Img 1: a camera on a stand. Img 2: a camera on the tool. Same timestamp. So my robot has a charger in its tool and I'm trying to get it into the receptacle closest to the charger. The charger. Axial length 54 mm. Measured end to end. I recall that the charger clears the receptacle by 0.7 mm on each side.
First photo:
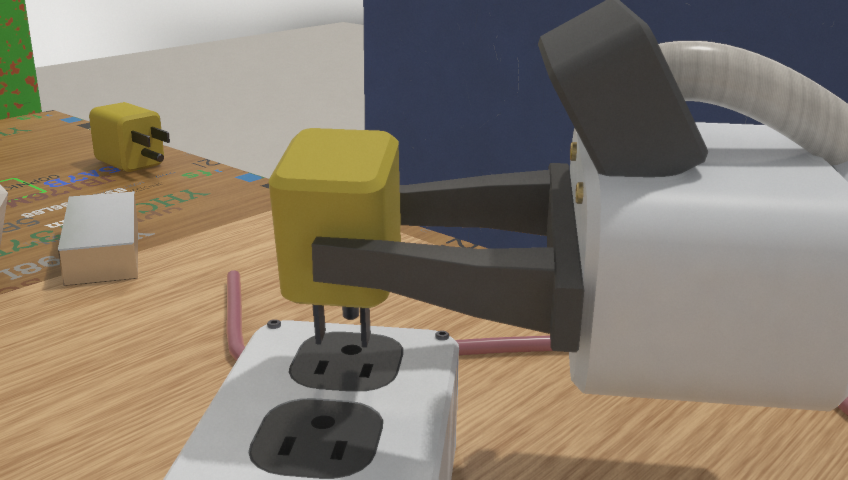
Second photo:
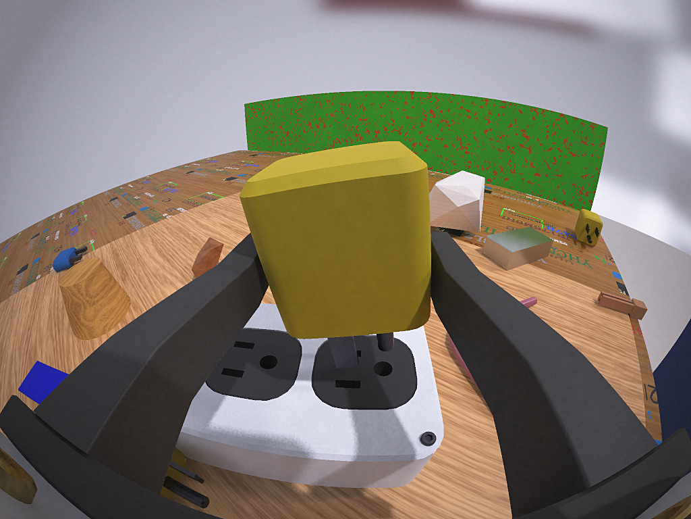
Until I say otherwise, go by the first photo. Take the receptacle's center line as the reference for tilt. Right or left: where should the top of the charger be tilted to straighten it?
right

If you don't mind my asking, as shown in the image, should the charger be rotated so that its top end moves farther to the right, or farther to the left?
Its top end should move 2° farther to the right.

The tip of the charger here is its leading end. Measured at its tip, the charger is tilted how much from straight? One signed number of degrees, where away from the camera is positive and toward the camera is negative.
+9°

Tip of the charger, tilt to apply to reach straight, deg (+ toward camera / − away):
9°
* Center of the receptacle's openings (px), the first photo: [347, 359]
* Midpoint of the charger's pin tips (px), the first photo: [347, 328]
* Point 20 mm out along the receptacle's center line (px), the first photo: [346, 296]
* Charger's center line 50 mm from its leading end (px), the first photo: [336, 168]
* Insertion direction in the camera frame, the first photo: [-0.01, 0.93, 0.38]
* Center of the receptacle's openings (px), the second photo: [364, 368]
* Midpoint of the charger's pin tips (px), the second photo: [366, 348]
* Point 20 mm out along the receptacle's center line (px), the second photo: [367, 323]
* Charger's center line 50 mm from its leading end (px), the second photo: [335, 176]
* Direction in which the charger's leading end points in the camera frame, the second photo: [0.16, 0.86, 0.49]
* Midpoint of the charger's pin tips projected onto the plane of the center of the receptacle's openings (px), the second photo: [364, 368]
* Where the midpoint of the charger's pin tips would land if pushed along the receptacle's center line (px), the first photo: [347, 359]
